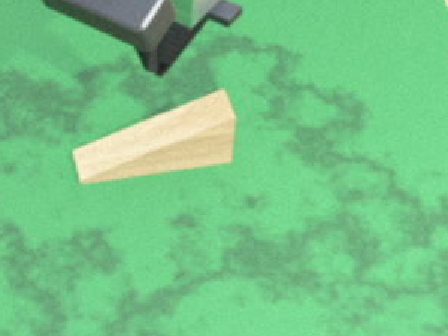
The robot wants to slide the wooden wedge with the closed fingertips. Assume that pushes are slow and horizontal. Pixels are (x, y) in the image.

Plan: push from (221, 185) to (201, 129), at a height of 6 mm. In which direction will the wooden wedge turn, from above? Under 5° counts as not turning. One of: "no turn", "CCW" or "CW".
CCW
